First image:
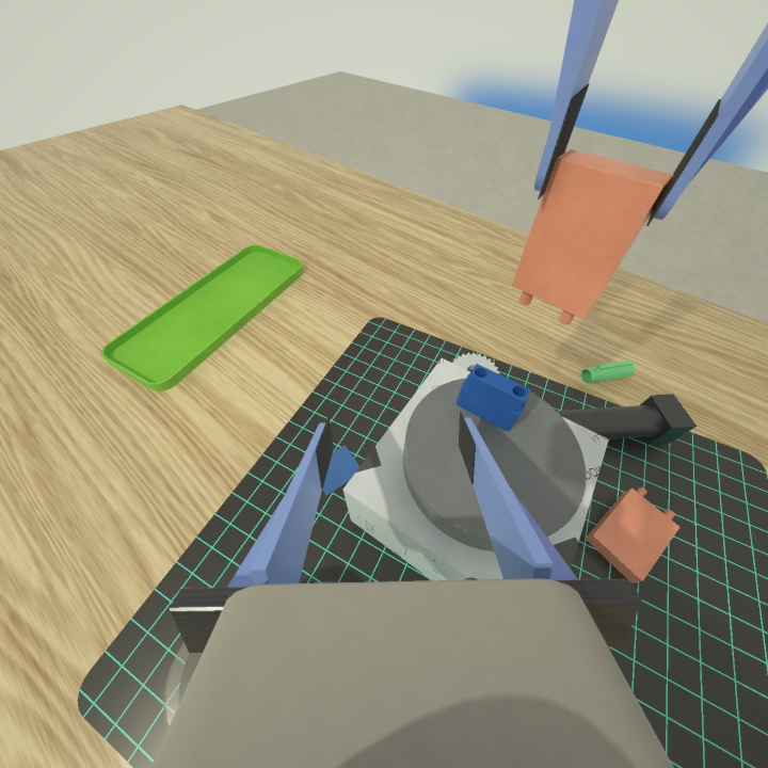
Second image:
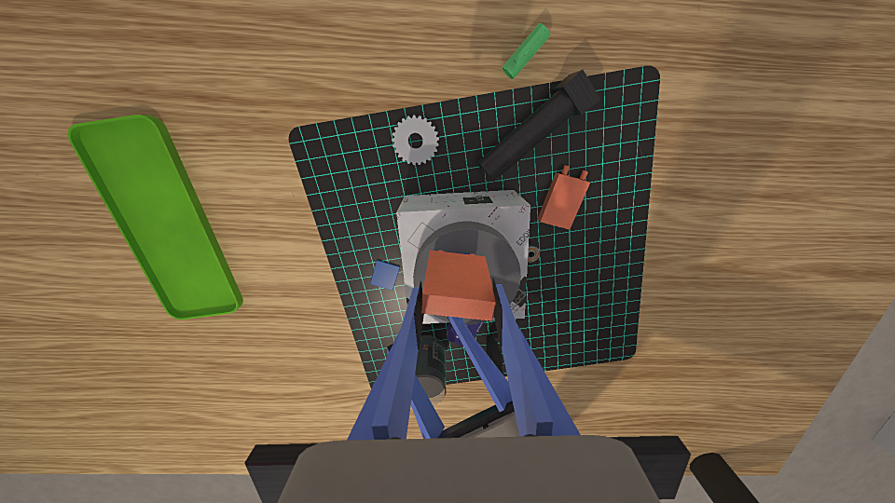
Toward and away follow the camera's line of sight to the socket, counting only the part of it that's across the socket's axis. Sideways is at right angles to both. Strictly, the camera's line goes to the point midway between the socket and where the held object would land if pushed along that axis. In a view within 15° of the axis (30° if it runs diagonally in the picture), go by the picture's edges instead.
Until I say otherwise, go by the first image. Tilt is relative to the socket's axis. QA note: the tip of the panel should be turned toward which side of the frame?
Left
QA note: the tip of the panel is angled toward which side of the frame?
Right
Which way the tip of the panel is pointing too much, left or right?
It points too much to the right.
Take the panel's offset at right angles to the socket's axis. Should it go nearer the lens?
Yes
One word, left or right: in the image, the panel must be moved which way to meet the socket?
left
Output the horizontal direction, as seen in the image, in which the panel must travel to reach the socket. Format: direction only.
left
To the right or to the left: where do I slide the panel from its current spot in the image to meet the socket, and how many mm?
To the left, 4 mm
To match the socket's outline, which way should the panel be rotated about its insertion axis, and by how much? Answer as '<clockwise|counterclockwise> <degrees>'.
counterclockwise 9
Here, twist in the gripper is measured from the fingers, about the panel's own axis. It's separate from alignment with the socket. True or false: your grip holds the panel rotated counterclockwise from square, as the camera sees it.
False
